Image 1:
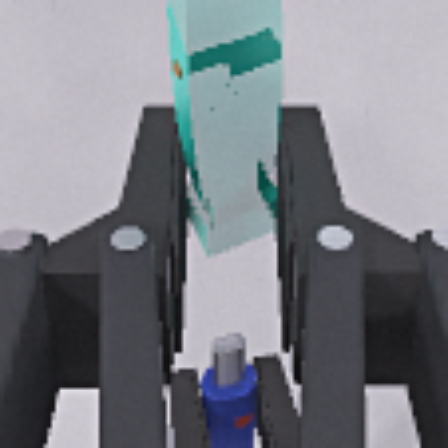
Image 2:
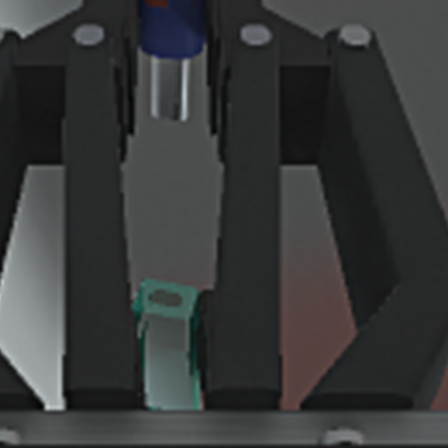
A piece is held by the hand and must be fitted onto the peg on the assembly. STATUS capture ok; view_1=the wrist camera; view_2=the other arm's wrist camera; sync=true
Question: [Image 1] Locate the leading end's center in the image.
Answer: (232, 221)
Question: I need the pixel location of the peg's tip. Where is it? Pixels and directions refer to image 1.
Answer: (228, 341)
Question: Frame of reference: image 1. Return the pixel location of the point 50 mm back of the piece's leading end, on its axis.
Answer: (225, 28)
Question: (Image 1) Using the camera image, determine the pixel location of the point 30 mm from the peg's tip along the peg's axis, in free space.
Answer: (227, 266)
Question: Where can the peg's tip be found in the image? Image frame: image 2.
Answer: (170, 117)
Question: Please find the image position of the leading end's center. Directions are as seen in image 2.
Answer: (165, 298)
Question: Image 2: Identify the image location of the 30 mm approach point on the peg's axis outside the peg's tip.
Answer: (168, 221)
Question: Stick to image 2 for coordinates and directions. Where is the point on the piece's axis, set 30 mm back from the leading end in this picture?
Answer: (167, 386)
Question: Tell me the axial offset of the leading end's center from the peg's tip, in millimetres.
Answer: 50.4 mm
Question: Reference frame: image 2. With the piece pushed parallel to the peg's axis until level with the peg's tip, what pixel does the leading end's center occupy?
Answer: (168, 129)
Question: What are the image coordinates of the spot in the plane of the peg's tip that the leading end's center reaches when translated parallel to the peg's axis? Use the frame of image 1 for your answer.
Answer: (233, 357)
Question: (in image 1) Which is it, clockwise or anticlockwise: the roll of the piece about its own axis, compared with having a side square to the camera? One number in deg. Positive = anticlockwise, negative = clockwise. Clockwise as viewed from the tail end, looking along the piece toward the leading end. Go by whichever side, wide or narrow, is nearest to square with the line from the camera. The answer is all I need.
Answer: 23
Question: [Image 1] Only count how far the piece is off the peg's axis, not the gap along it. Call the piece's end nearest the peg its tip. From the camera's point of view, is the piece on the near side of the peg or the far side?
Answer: The near side.
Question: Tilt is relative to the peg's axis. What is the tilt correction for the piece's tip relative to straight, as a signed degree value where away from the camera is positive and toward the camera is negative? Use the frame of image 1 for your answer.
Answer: -4°
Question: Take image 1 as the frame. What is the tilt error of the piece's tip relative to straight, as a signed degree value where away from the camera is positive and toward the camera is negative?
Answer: +4°
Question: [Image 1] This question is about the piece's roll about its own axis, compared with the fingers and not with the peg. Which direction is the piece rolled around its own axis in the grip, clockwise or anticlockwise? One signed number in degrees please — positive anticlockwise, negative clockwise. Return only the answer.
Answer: 24
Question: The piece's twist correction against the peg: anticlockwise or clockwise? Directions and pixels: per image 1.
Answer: The twist correction is clockwise.
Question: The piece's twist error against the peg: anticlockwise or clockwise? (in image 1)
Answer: The twist error is anticlockwise.
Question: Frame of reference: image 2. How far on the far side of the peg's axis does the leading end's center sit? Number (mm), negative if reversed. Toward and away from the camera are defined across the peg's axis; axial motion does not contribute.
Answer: -3.9
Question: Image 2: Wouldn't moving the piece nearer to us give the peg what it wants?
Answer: No
